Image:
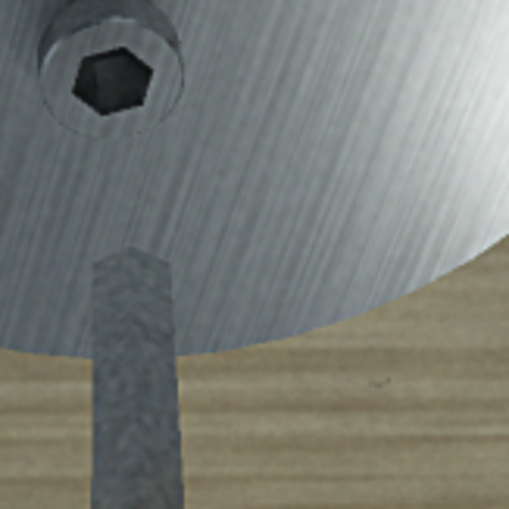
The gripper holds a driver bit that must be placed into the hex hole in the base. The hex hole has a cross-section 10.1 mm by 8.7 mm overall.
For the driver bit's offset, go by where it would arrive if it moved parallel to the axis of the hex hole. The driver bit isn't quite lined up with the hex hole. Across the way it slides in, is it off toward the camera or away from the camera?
away
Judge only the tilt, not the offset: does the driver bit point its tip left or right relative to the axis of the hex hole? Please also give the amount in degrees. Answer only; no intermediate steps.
right, 4°
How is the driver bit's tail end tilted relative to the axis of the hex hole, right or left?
left
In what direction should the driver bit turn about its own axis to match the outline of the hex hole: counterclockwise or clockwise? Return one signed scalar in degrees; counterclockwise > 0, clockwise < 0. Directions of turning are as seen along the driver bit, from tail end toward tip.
-15
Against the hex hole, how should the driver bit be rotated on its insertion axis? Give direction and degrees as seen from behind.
Clockwise 15°
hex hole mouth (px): x=112, y=81
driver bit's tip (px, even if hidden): x=130, y=278
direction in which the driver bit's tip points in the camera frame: [0.00, -0.44, 0.90]
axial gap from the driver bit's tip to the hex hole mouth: 23 mm
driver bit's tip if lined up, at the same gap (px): x=130, y=202
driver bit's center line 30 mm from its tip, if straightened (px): x=161, y=493
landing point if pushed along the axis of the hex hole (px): x=113, y=152
